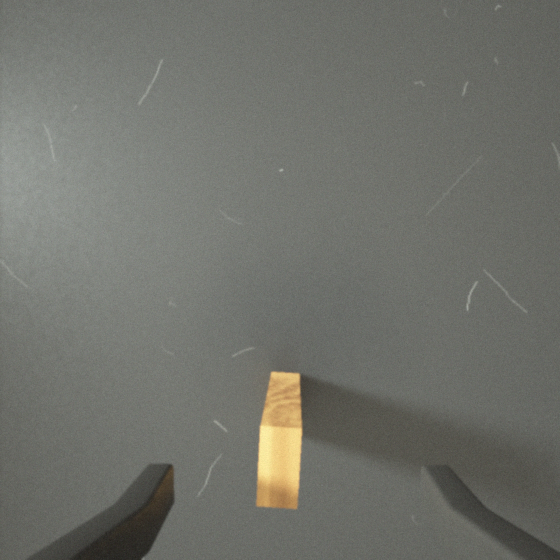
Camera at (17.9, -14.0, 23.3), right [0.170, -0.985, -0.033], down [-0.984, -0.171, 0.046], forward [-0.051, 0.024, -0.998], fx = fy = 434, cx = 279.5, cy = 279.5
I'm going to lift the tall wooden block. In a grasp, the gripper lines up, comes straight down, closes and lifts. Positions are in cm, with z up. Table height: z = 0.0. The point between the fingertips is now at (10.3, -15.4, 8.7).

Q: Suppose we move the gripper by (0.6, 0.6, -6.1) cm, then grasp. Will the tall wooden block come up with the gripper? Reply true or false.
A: true

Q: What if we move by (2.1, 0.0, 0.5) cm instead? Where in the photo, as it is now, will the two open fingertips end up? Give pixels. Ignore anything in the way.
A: (179, 432) and (437, 432)

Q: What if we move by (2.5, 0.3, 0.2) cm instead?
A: (176, 415) and (429, 415)

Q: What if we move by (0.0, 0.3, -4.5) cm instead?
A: (195, 431) and (384, 431)

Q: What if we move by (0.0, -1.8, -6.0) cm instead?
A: (244, 427) and (421, 428)
